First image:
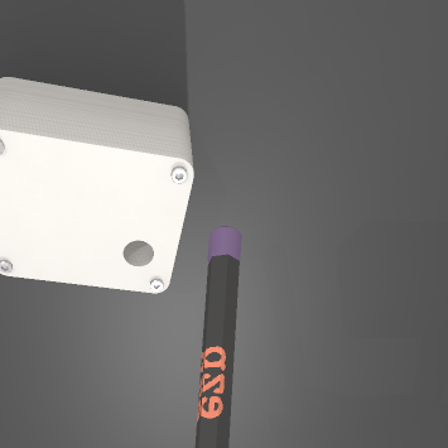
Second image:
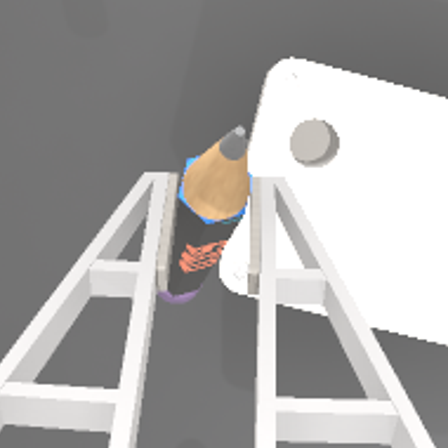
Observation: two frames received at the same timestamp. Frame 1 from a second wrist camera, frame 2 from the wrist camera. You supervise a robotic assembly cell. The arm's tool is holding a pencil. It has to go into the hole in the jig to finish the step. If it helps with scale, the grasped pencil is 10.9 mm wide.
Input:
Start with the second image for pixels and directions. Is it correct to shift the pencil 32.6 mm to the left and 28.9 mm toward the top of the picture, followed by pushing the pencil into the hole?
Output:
No. That move goes the wrong way. Swing the pencil's rear end 8° to the left and 20° toward the bottom of the picture, pivoting on its leading end. Shift the pencil 32.6 mm to the right and 28.9 mm toward the top of the picture. Then slide it straight in.

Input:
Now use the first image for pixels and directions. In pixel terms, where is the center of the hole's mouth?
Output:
[138, 253]

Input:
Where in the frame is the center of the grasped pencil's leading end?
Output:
[225, 233]

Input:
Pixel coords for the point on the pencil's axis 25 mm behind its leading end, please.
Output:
[221, 302]

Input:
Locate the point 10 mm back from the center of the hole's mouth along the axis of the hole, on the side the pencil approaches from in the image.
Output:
[138, 269]

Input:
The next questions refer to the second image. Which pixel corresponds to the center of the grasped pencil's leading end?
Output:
[176, 280]

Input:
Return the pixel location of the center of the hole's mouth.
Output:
[314, 143]

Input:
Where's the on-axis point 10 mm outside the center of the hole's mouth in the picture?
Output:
[317, 145]

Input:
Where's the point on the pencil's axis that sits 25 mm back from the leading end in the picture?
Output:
[184, 260]

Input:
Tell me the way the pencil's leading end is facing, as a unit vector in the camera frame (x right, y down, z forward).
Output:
[-0.06, 0.25, 0.97]

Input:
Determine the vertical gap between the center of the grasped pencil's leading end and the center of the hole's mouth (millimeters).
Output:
30.9

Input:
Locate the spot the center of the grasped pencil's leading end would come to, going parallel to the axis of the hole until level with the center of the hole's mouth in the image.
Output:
[185, 256]

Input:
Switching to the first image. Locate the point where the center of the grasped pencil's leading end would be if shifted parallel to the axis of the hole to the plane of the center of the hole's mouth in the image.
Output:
[218, 180]

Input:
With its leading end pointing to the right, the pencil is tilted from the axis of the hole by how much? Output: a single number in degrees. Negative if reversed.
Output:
8

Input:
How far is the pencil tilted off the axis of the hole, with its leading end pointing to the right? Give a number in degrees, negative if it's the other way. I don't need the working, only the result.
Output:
8
